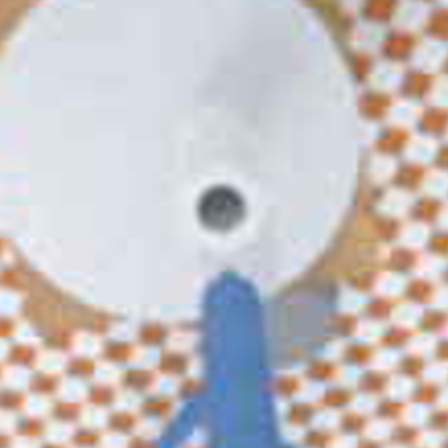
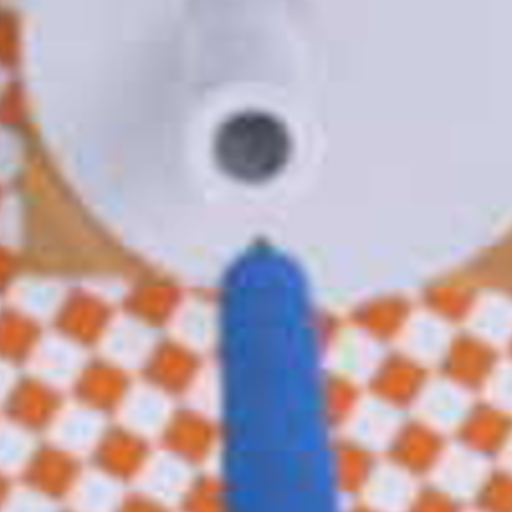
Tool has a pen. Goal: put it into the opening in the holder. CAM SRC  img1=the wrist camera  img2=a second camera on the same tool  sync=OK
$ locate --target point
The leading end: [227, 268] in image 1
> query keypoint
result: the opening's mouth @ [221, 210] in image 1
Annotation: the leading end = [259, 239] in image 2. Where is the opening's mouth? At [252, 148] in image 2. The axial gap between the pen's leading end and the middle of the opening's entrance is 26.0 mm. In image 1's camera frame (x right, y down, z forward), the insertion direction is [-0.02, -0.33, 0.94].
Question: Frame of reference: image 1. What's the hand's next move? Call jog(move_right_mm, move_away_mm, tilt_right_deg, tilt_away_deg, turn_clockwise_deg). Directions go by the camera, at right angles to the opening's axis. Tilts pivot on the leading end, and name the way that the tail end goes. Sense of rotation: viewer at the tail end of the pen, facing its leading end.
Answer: jog(0.0, 0.1, 0, 0, 0)
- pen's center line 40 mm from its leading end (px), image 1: [239, 402]
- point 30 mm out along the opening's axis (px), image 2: [261, 254]
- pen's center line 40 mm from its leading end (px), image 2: [275, 445]
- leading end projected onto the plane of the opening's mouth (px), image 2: [251, 149]
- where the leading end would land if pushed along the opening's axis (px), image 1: [221, 209]
